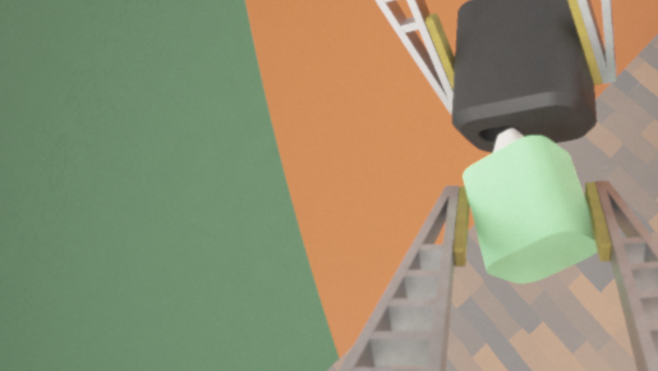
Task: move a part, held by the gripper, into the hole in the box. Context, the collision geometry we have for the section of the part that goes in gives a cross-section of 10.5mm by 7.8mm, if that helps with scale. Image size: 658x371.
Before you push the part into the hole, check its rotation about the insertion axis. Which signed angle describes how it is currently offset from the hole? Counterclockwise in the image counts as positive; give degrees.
+10°

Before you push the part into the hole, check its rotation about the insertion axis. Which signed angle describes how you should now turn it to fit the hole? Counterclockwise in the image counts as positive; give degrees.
-10°

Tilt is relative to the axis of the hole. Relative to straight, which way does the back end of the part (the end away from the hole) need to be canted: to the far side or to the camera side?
Far side

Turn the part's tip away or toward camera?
toward

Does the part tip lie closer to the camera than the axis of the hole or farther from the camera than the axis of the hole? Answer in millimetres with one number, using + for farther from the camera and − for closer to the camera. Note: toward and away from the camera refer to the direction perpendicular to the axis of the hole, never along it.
-4.7

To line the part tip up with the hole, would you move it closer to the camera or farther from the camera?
farther

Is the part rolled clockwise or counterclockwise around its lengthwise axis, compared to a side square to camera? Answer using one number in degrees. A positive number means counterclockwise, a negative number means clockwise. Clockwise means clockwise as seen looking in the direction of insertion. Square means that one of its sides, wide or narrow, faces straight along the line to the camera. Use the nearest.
24

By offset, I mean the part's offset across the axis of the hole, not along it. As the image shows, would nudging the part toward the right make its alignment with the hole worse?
Yes

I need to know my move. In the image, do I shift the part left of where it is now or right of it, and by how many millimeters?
Left of it, 1.8 mm

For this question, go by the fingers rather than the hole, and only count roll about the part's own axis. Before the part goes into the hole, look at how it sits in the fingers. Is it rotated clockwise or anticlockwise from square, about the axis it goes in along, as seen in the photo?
It's rotated anticlockwise from square.

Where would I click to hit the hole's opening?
(500, 135)

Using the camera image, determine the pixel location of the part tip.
(507, 134)

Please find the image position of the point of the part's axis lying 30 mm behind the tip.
(539, 241)

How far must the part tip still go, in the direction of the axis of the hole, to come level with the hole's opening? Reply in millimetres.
2.3 mm

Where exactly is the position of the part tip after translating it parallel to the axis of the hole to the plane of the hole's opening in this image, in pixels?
(507, 126)
